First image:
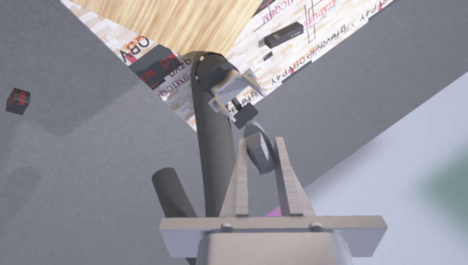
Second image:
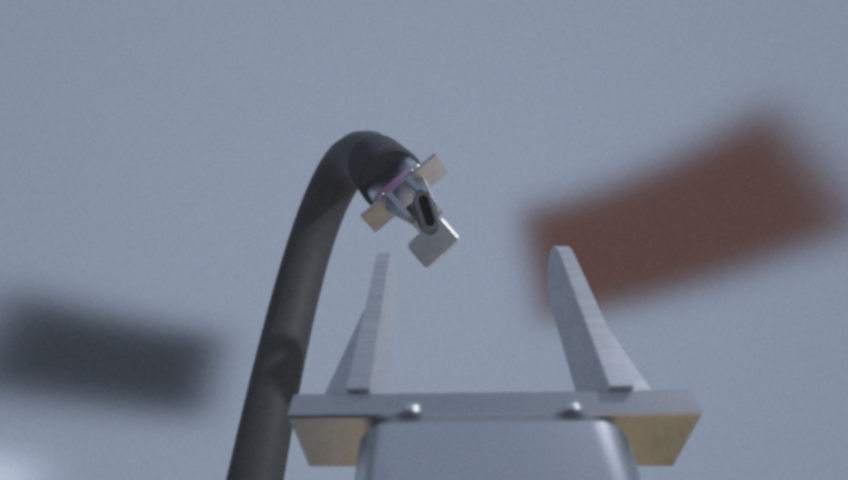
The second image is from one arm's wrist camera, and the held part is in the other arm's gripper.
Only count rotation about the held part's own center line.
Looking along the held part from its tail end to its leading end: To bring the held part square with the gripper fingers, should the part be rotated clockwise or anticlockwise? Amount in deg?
clockwise, 22°
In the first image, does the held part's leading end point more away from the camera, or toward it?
away
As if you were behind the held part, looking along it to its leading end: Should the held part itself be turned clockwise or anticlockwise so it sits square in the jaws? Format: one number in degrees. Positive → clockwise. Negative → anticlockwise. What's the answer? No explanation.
22
